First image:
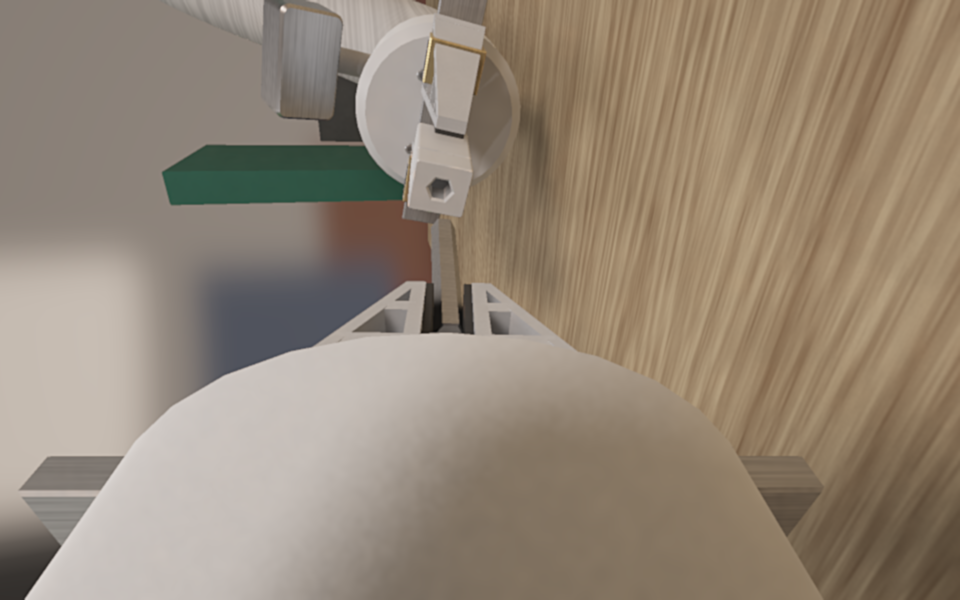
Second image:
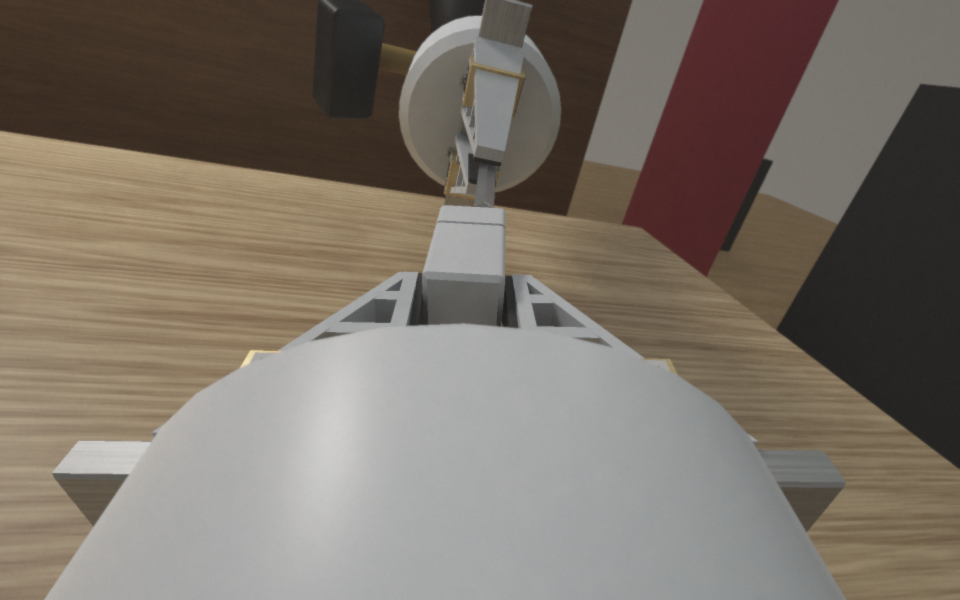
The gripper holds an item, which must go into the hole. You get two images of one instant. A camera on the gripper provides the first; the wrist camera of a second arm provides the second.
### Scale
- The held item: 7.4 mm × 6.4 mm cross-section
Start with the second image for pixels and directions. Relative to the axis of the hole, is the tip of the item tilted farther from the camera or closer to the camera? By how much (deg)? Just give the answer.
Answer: 0 degrees
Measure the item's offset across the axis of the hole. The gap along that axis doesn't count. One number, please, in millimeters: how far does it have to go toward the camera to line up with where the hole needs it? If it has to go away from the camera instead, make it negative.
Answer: +0.9 mm
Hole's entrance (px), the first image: (440, 190)
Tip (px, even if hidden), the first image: (443, 227)
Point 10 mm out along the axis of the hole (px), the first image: (440, 204)
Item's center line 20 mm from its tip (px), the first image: (445, 264)
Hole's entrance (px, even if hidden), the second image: (472, 237)
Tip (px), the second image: (483, 211)
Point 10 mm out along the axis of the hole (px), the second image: (474, 222)
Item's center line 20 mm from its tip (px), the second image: (485, 188)
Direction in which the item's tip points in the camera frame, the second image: [-0.04, 0.56, -0.82]
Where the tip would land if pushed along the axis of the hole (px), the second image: (480, 241)
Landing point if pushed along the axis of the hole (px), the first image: (441, 197)
